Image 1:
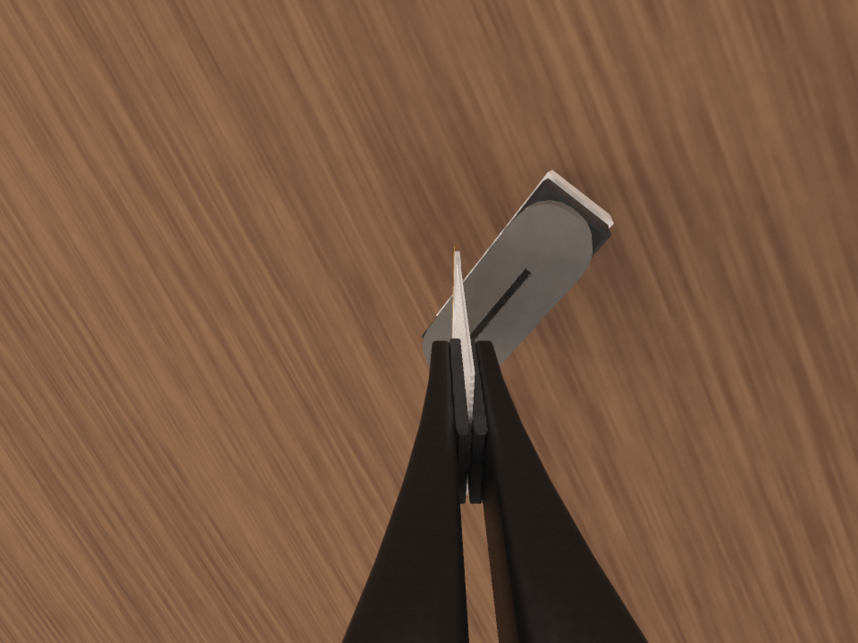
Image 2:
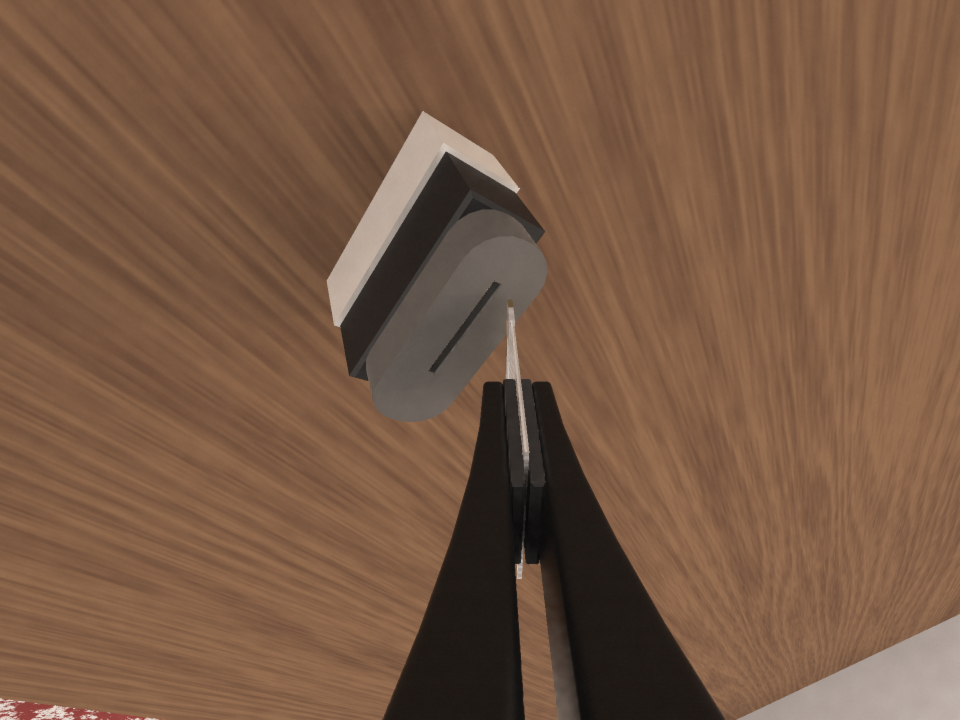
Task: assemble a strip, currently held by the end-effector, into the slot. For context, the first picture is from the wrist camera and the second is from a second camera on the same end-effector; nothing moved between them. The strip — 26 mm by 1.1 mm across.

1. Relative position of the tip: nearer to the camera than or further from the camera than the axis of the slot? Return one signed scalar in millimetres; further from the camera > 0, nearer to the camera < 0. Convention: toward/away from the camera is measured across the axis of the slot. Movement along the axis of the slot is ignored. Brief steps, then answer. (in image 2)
Image 2: tip at (508, 352), slot at (463, 330)
Image 1: tip at (454, 294), slot at (494, 311)
Let g be the gap along the axis, d the offset away from image 2's camera, and s the offset to the right in image 2
s ≈ 6.9 mm
In image 2 it looks 8.6 mm out along the axis: 0.67 g + 0.75 d - 0.03 s = 8.6
In image 1 it looks 1.2 mm out along the axis: 0.33 g - 0.66 d + 0.67 s = 1.2
Solving: g = 4.7 mm, d = 7.5 mm
Final answer: 7.5
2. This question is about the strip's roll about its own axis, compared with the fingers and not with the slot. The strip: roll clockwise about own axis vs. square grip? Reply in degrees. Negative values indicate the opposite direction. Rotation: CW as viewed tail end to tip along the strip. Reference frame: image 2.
0
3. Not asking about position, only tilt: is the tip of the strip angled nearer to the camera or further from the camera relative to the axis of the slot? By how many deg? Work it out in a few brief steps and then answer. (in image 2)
If it were straight, the strip would be seen about 46° from end-on
It's seen about 30° from end-on
Its tail end leans 46 - 30 = 16° nearer to the camera, so its tip points further from the camera
Final answer: 16° further
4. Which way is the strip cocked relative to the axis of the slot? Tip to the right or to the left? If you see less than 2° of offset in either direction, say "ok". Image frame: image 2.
Right
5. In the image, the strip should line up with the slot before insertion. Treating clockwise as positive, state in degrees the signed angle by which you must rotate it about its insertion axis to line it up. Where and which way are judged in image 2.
+34°
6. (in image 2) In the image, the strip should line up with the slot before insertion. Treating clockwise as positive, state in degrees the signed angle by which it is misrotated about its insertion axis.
-34°
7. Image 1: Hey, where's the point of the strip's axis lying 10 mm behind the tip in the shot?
(456, 315)
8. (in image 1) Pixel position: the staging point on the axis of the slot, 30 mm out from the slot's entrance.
(468, 355)
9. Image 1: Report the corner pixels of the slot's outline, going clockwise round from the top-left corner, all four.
(525, 268), (530, 273), (465, 350), (460, 346)
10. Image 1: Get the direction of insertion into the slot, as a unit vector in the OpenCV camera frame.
[0.29, -0.31, 0.91]
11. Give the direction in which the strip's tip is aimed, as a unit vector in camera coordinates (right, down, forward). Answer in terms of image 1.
[0.00, -0.51, 0.86]
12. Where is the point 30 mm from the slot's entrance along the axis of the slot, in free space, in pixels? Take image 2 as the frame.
(507, 431)
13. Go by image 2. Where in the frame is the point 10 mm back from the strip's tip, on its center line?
(510, 376)
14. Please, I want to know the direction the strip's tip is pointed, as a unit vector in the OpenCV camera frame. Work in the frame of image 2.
[0.00, -0.51, 0.86]
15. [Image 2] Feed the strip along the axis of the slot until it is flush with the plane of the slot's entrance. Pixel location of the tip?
(501, 339)
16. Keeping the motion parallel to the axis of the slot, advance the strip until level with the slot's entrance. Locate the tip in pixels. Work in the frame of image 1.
(459, 289)
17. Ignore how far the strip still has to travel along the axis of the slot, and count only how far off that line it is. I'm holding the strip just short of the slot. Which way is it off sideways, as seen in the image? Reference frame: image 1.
Left.
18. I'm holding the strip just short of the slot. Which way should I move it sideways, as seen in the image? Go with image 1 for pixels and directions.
Right.
